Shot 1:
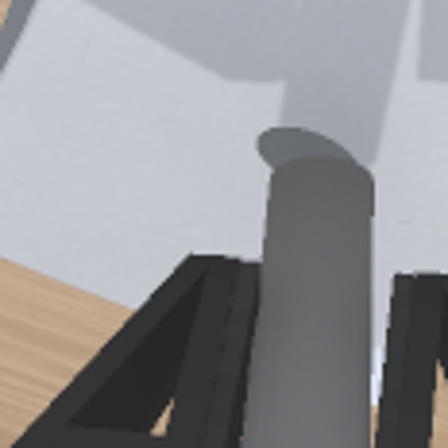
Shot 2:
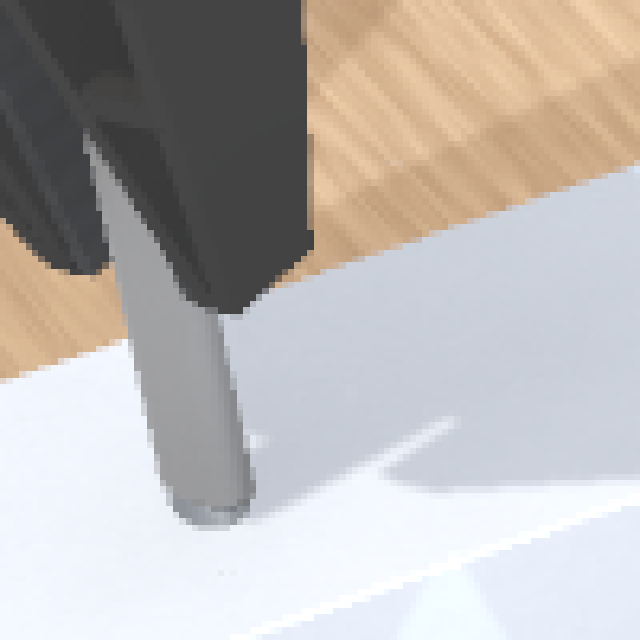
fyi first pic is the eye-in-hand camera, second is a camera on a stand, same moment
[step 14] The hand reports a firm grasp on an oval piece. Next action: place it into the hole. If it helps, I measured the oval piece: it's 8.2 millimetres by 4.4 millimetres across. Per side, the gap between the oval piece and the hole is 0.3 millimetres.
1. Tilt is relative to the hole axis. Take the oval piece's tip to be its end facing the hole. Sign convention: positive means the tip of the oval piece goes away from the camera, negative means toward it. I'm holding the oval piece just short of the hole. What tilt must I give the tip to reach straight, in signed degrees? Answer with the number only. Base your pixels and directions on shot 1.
-1.7
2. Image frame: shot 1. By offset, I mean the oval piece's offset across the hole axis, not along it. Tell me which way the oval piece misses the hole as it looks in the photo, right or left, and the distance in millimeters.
Right, 1.2 millimeters
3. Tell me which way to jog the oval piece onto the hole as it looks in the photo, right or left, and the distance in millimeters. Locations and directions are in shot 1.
Left, 1.2 millimeters
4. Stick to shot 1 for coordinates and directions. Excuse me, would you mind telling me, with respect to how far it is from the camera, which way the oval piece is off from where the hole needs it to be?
Too far from the camera
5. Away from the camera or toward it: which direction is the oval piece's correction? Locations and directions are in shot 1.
Toward the camera.
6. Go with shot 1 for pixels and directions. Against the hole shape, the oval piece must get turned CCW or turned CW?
CW
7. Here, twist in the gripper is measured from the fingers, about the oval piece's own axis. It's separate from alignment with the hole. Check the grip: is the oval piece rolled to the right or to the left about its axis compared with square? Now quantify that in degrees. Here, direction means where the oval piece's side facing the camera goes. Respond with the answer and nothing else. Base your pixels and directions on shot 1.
0.5 deg left
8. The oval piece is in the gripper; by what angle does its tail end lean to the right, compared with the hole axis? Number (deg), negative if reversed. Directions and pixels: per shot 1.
0.2
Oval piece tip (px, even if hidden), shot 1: (322, 176)
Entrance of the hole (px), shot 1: (308, 158)
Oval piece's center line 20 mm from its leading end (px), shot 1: (312, 333)
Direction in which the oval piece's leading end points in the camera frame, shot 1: [-0.02, -0.45, 0.89]
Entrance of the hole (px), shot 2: (210, 498)
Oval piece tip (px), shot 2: (209, 490)
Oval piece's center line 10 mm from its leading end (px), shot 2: (180, 358)
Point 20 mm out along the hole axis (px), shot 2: (145, 236)
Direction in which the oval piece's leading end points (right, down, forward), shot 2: [0.14, 0.88, 0.45]
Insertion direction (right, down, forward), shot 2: [0.16, 0.87, 0.47]
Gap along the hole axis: 1.3 mm
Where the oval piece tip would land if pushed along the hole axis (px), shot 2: (213, 507)
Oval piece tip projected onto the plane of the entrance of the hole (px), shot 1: (322, 166)
